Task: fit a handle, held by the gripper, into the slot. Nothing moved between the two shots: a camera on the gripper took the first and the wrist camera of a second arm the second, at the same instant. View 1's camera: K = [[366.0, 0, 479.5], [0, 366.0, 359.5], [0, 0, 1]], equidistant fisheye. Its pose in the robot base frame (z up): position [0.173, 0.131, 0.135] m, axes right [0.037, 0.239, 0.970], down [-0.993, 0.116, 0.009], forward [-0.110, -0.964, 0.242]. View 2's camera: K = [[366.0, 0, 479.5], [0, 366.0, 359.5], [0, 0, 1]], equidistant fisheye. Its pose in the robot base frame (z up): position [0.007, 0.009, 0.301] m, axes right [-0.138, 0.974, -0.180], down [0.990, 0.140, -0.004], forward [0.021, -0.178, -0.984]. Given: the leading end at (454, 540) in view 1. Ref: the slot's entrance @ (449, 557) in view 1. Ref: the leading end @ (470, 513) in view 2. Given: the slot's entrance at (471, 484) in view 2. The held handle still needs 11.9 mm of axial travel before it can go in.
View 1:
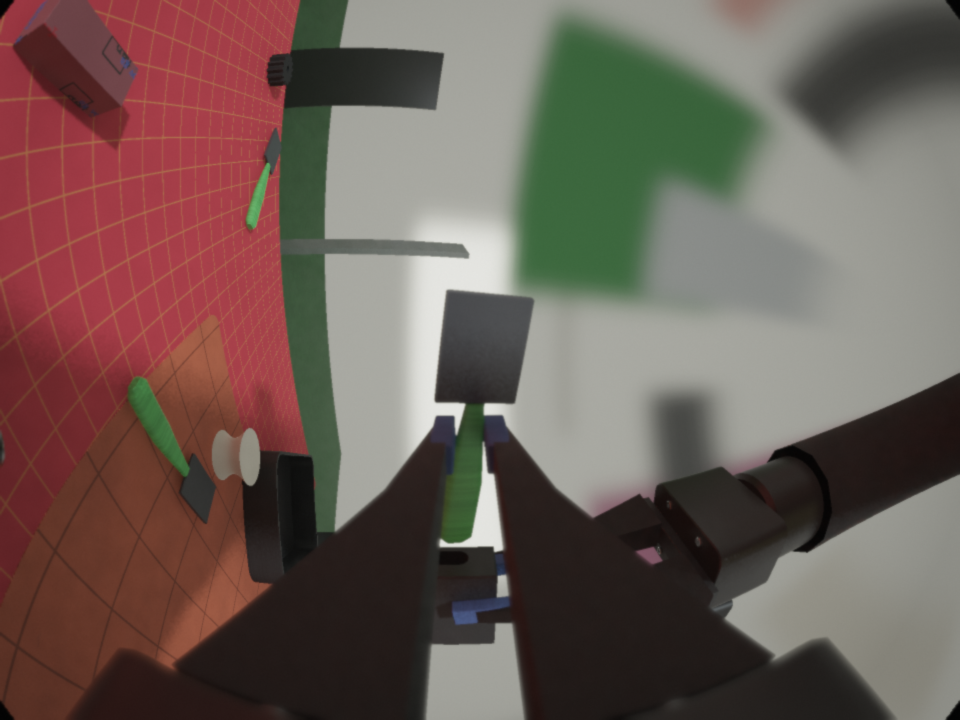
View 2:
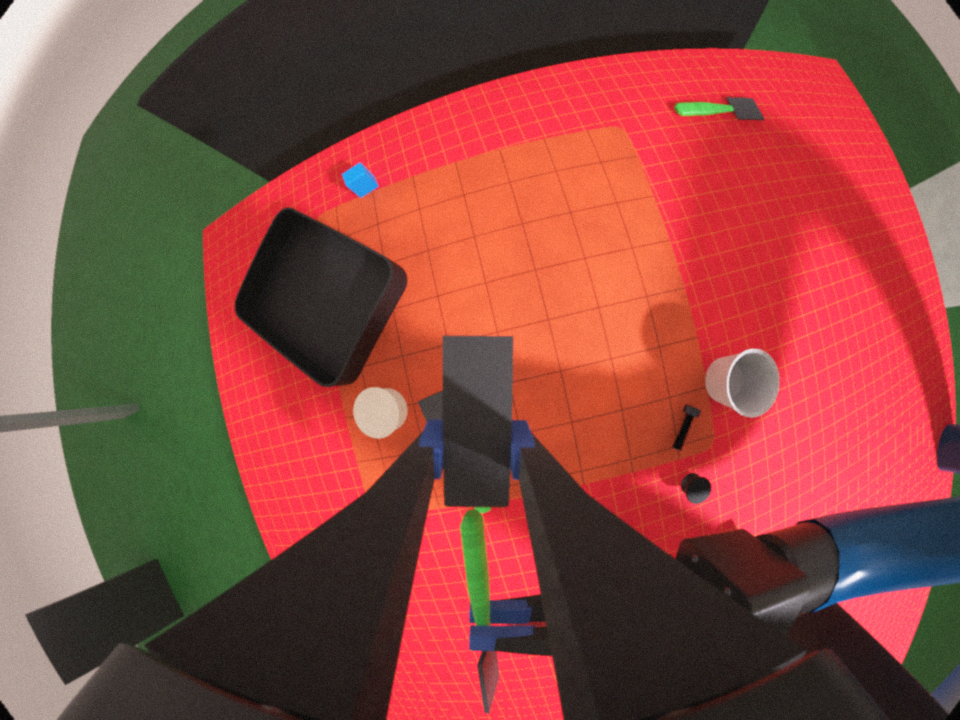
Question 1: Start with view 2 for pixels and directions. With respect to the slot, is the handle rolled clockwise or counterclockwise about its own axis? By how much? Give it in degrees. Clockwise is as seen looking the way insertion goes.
12 deg counterclockwise

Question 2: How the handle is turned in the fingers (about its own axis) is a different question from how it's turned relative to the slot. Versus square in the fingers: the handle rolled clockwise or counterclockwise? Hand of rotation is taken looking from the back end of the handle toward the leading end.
Counterclockwise

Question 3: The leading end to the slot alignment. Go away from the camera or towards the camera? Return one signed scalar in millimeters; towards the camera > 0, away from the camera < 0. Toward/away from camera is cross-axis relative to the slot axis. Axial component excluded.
-2.6

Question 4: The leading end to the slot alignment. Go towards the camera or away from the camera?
Away

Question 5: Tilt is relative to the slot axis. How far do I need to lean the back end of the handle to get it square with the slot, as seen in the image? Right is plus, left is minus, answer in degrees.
-6°

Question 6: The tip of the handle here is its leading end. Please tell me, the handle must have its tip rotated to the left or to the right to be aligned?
To the right.

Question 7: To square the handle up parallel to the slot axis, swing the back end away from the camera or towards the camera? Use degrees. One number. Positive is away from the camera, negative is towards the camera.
8
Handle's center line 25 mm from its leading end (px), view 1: (460, 501)
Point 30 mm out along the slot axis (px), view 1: (447, 510)
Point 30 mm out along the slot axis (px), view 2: (471, 545)
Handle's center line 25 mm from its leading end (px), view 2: (476, 564)
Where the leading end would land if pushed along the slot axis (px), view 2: (470, 487)
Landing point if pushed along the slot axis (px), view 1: (455, 557)
